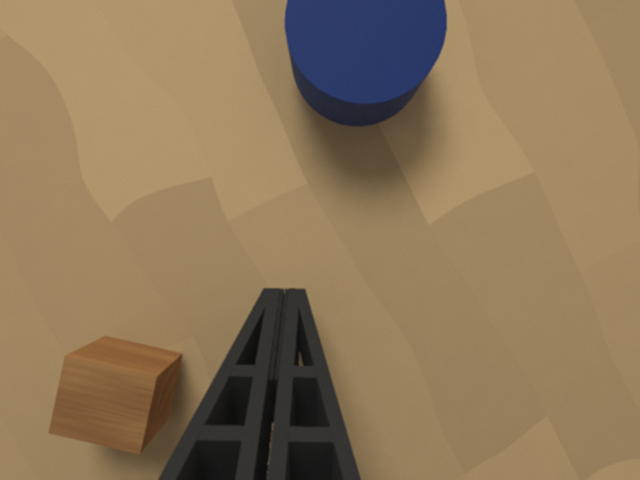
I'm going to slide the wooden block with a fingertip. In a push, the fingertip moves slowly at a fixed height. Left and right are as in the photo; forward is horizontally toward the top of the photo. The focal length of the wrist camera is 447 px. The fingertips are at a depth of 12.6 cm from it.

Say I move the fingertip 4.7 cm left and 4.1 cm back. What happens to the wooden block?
It slides, and turns clockwise by about 30° (seen from above).

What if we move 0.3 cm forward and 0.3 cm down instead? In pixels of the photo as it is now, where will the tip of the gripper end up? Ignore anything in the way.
(286, 297)

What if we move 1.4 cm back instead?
(285, 359)
